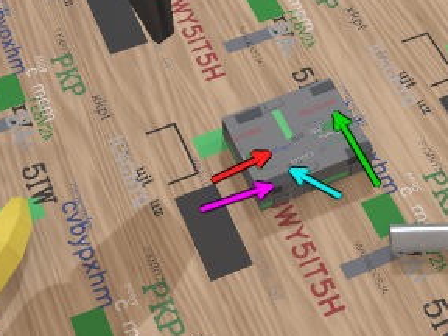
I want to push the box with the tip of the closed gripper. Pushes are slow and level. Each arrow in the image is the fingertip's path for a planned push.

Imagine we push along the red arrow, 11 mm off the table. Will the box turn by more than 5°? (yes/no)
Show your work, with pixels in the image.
The push goes from (213, 179) to (267, 154).
In the image, it goes mostly right.
The center of mass is at (296, 142).
The push's line passes through the center of mass.
Pushing right, through the center of mass, slides it with almost no turn.
Answer: no
